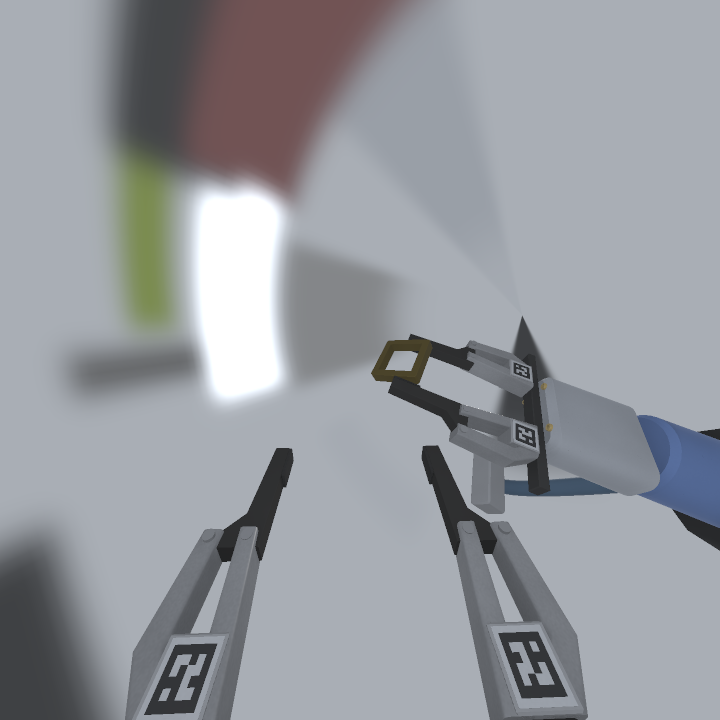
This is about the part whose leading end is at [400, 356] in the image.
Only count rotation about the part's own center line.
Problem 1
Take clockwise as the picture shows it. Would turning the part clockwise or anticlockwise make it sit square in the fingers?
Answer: Anticlockwise
